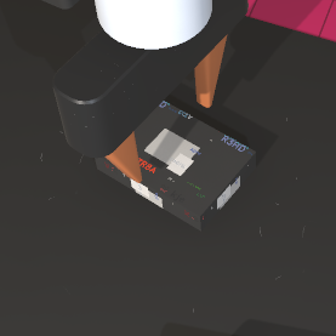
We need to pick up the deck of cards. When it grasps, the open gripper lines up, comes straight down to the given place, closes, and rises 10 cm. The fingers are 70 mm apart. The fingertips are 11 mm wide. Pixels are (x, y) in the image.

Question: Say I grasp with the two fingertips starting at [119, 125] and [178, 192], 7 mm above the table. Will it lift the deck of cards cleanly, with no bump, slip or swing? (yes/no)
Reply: no
